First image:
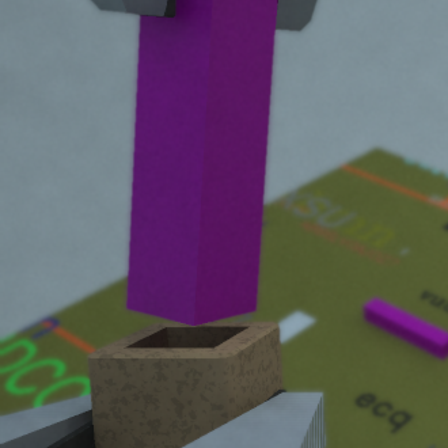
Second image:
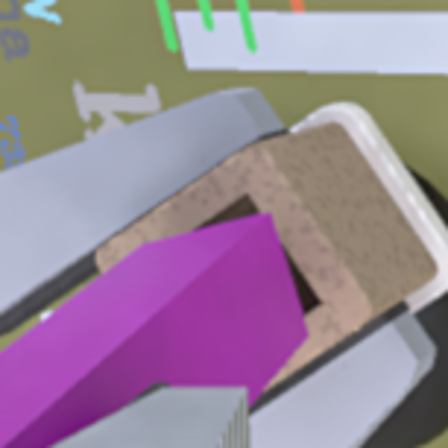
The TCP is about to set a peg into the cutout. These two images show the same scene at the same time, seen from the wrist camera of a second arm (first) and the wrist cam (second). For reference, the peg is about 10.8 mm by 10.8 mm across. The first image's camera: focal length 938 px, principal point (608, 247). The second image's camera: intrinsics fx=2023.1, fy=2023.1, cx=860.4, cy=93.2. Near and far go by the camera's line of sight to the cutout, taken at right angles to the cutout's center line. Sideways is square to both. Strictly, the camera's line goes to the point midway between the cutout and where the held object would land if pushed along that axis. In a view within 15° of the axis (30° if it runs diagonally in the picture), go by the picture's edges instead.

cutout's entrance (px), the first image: (189, 336)
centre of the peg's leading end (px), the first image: (193, 310)
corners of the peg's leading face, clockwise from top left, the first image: (126, 308), (192, 295), (256, 311), (193, 326)
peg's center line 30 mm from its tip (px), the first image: (206, 73)
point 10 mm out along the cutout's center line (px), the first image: (184, 259)
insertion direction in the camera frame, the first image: [0.00, 0.99, 0.15]
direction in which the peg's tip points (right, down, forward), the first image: [-0.12, 0.98, 0.16]
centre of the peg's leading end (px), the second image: (226, 289)
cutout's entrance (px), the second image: (231, 284)
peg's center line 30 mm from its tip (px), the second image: (92, 416)
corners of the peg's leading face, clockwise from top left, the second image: (142, 243), (270, 211), (309, 336), (183, 367)
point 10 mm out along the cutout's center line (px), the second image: (185, 306)
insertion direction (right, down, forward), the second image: [0.06, -0.08, 1.00]
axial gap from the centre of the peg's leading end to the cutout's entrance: 3.3 mm
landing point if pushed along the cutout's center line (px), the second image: (241, 283)
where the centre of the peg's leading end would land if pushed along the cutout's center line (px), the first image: (194, 335)

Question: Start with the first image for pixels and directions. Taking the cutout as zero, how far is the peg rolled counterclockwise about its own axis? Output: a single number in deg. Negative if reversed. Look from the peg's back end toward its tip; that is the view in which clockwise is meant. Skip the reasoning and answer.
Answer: -20

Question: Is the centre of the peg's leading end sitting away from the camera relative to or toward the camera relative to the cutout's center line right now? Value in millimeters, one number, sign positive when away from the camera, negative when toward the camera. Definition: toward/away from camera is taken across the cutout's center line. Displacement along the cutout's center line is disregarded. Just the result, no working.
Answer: 0.5

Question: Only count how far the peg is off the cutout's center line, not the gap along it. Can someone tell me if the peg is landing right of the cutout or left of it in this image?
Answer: It's landing right of it.

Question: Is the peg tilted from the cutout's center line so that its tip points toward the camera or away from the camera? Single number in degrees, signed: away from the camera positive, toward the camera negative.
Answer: 4

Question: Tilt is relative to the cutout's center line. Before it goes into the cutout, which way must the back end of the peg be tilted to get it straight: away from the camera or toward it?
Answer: The back end must be tilted 4° away from the camera.
